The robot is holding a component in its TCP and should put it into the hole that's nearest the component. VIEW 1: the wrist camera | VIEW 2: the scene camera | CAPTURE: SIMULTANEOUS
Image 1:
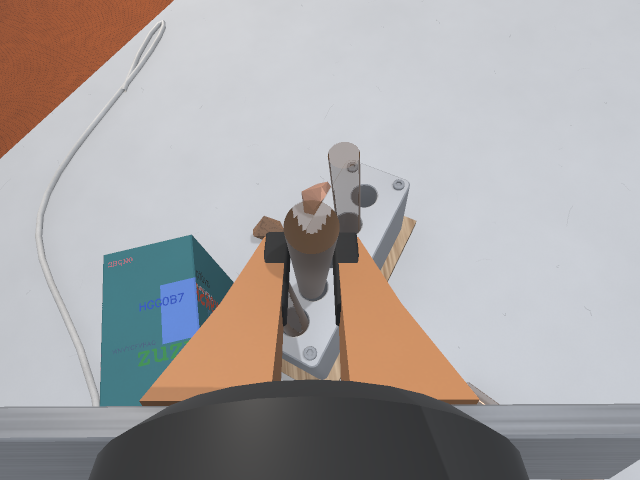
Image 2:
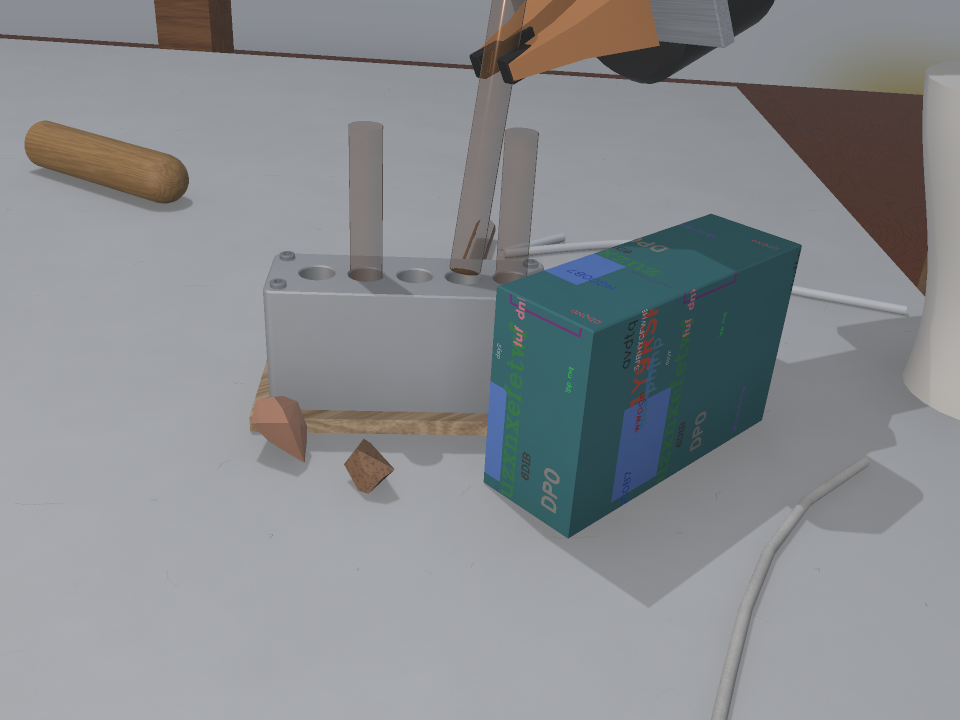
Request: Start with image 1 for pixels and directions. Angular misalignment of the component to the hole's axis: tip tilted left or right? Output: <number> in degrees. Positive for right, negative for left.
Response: -2.5
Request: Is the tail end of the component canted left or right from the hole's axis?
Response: Right
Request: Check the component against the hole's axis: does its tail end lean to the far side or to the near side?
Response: Near side
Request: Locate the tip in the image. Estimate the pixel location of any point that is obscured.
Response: (311,285)
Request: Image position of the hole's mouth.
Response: (313,287)
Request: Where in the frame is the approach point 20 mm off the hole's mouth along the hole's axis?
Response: (308,272)
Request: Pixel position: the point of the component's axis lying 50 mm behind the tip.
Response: (311,268)
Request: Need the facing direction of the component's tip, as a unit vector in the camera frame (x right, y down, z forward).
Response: [-0.02, 0.24, 0.97]
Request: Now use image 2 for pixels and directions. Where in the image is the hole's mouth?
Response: (463,277)
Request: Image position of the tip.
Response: (464,271)
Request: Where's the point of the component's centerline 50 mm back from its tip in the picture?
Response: (485,144)
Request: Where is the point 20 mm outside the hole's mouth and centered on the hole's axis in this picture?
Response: (465,229)
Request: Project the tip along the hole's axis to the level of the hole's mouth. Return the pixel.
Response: (464,277)
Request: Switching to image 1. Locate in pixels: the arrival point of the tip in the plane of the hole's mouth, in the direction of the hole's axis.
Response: (311,287)
